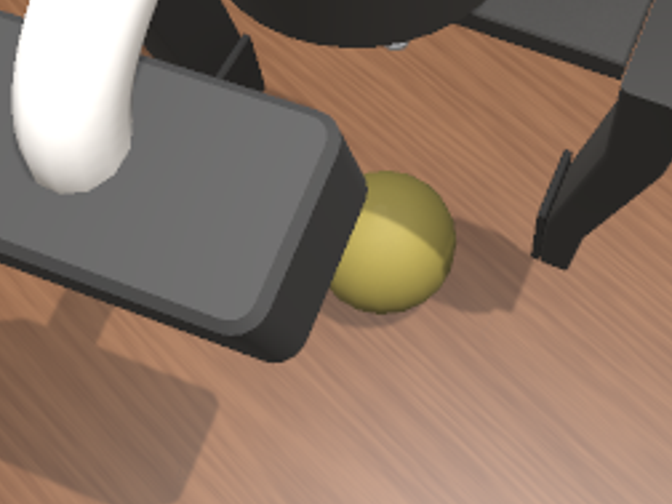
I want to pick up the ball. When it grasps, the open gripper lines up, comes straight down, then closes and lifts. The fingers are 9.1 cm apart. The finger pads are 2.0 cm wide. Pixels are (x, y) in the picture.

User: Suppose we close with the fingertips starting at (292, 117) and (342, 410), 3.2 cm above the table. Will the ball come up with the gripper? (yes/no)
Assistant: no
